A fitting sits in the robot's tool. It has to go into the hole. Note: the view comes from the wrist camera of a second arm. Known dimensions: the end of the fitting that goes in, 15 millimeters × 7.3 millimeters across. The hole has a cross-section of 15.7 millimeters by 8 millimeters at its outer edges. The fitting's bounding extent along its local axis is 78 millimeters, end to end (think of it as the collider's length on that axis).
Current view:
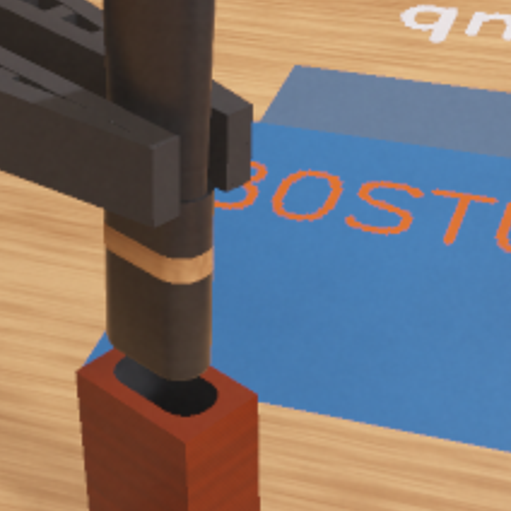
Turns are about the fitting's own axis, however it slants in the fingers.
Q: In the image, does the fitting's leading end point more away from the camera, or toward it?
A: Away
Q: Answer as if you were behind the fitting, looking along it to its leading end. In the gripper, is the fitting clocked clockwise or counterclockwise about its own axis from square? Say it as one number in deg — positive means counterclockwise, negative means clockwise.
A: 0
